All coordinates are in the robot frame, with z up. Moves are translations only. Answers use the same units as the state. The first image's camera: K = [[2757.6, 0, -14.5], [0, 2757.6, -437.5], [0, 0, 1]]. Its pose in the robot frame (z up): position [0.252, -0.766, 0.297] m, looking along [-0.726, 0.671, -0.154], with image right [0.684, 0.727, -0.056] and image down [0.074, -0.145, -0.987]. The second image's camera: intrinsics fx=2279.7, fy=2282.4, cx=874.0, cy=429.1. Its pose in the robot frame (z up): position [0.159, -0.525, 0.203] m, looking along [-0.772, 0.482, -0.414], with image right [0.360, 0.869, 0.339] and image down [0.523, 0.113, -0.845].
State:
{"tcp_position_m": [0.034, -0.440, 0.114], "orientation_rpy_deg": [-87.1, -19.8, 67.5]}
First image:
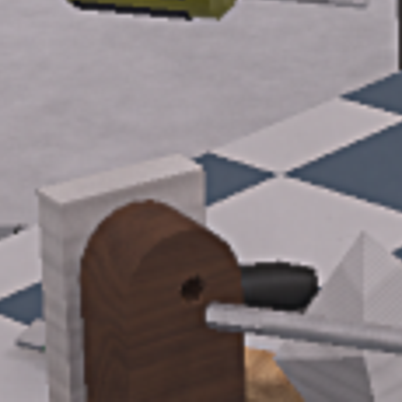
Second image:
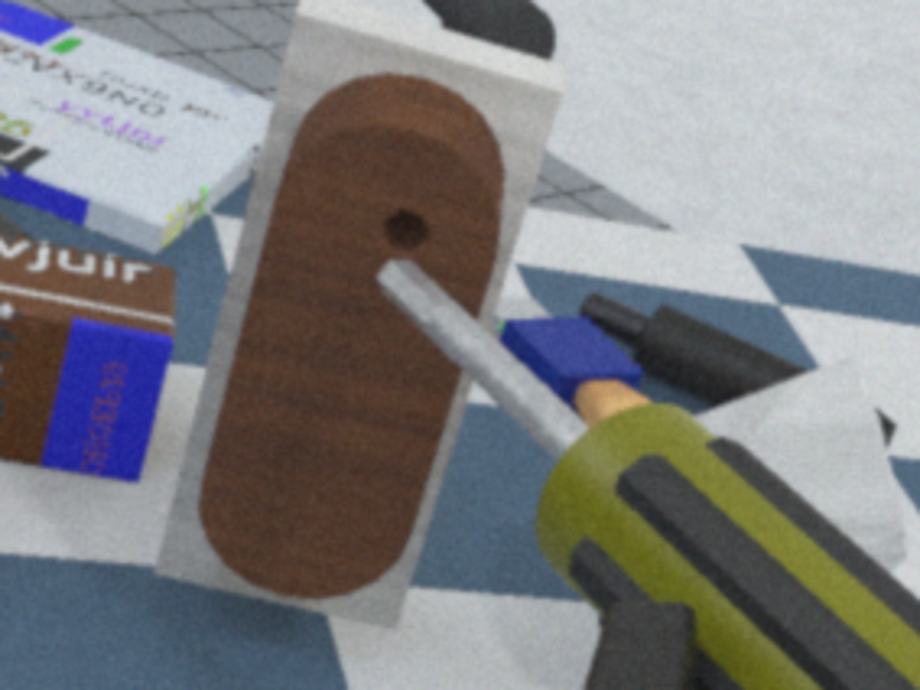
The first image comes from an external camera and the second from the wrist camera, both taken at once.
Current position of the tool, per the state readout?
[0.034, -0.440, 0.114]

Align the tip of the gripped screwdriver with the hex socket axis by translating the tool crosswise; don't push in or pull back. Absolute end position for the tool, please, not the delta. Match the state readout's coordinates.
[0.034, -0.440, 0.116]
